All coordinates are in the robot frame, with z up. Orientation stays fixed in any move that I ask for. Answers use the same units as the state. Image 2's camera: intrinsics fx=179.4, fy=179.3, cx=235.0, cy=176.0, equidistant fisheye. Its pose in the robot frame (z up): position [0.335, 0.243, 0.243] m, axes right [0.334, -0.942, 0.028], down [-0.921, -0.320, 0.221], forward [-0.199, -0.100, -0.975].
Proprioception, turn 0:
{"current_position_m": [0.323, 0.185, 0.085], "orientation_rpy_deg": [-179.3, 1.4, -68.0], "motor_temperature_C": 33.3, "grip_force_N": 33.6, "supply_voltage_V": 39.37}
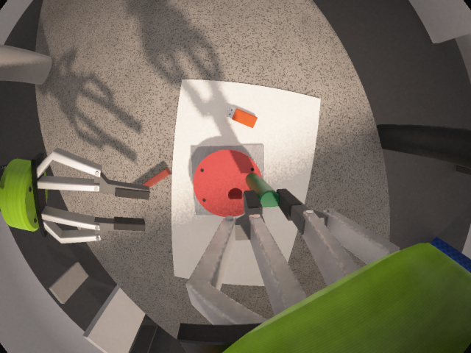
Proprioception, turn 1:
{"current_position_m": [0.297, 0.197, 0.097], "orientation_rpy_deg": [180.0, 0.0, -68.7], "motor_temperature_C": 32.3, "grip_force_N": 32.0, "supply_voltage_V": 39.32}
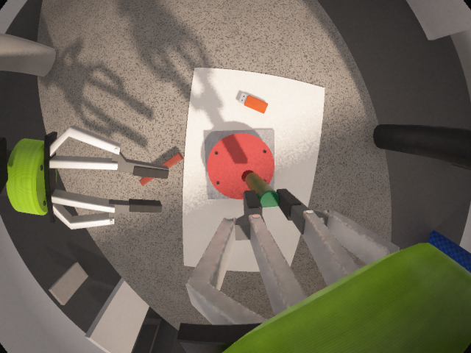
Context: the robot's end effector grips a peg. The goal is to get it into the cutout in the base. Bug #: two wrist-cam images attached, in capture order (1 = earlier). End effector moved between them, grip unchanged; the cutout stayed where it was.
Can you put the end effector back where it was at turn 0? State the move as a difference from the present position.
[0.026, -0.012, -0.012]

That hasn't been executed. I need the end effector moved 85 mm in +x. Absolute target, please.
[0.382, 0.197, 0.097]
